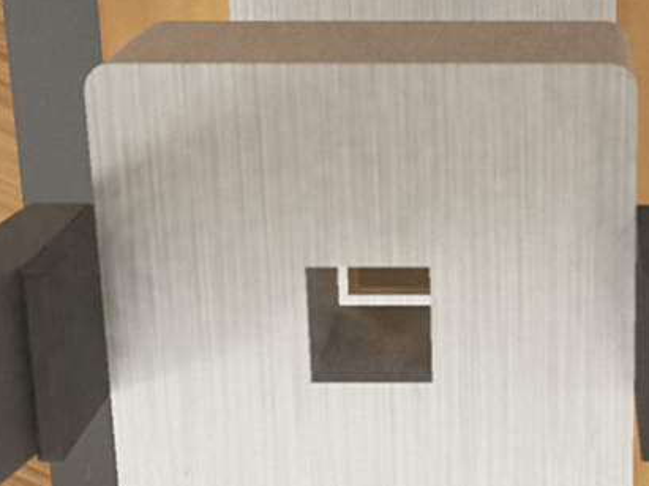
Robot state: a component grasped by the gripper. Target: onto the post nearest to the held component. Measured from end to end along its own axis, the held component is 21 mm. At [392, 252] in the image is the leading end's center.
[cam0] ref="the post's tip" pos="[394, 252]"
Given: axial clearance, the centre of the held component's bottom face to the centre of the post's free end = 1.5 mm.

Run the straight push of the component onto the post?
Yes. It's lined up and straight, so slide it straight on.
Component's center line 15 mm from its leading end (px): [376, 304]
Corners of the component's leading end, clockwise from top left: [140, 19], [629, 19], [623, 467], [175, 467]
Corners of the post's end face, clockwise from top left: [356, 216], [430, 216], [432, 287], [358, 287]
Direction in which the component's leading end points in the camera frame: [0.00, -0.32, 0.95]
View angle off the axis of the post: 18°
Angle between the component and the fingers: 1°
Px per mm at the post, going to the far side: 10.0
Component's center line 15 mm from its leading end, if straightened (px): [376, 304]
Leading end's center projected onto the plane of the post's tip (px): [394, 248]
